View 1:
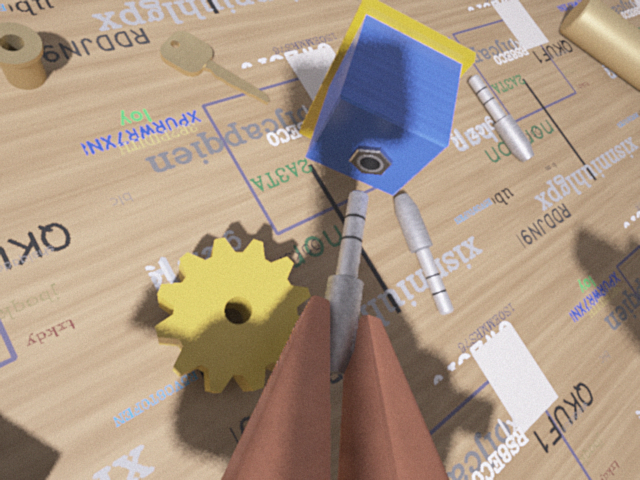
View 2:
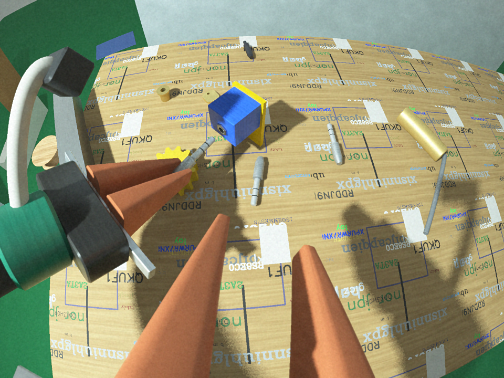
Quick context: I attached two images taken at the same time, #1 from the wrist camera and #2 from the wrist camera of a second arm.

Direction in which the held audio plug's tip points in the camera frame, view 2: [0.61, -0.72, 0.33]
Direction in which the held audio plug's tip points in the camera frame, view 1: [0.17, -0.90, 0.40]
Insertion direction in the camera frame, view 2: [0.68, -0.66, 0.32]
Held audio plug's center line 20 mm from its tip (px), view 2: [199, 152]
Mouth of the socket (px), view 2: [221, 130]
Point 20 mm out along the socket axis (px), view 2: [205, 142]
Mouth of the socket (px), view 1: [370, 163]
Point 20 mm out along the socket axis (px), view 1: [356, 215]
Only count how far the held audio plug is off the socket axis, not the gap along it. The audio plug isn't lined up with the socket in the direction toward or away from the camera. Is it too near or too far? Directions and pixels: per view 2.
Too far
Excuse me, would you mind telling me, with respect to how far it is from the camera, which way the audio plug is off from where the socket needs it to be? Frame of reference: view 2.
Too far from the camera
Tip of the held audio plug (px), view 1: [359, 193]
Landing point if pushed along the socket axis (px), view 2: [221, 131]
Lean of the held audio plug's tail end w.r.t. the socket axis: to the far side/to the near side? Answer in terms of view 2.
Near side
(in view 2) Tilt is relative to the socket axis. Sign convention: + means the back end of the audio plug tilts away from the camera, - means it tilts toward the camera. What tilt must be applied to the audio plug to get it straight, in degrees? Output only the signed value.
+3
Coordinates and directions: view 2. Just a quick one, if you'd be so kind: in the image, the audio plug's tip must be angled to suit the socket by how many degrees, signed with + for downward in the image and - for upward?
+5°
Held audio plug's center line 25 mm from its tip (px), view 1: [348, 265]
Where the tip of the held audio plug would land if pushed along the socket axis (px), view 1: [366, 167]
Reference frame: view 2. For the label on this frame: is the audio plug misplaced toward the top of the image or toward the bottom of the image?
Bottom
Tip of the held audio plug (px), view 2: [213, 138]
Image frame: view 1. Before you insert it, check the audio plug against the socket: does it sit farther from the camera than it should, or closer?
Farther
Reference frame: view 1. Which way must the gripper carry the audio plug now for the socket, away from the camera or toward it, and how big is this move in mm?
Toward the camera, 2.5 mm.
